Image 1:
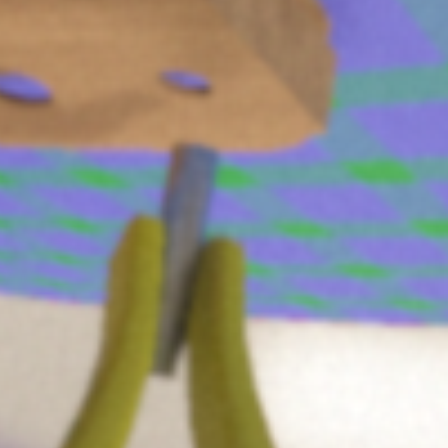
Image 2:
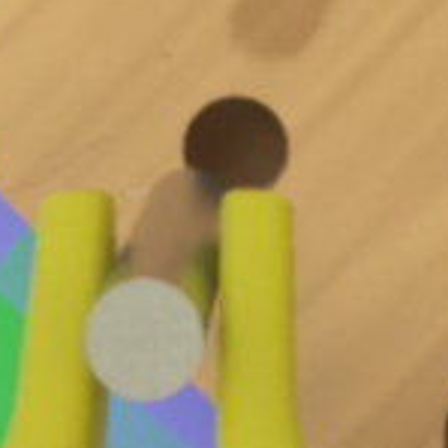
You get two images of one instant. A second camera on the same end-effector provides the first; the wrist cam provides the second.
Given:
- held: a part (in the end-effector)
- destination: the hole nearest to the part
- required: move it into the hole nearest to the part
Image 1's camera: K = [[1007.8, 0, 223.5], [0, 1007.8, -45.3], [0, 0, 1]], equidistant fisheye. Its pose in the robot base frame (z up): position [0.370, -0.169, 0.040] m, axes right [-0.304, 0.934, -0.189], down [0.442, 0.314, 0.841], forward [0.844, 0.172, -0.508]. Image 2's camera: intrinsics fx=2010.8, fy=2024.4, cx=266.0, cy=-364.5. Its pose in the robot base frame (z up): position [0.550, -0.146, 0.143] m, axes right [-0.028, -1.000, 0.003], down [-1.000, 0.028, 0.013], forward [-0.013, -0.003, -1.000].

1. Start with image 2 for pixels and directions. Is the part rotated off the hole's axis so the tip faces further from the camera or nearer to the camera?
further

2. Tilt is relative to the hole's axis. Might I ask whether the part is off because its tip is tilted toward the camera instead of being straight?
No

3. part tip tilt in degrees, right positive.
3.0

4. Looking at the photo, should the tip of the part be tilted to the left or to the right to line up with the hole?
To the left.

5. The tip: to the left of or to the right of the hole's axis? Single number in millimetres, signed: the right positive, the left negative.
-3

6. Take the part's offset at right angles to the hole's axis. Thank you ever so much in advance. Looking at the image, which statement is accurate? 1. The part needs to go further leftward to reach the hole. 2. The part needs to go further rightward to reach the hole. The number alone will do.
2

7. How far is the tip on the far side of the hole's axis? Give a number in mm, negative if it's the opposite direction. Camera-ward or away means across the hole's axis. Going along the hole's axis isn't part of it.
3

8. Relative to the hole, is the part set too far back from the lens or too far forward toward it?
Too far back from the lens, 3 mm.
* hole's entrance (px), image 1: [183, 84]
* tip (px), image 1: [196, 149]
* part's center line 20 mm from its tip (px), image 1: [170, 284]
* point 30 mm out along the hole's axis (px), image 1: [139, 277]
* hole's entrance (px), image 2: [235, 149]
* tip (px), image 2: [189, 215]
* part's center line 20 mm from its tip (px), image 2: [164, 283]
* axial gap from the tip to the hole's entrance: 10 mm
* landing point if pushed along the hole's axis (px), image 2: [193, 177]
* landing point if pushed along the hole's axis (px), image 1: [209, 86]
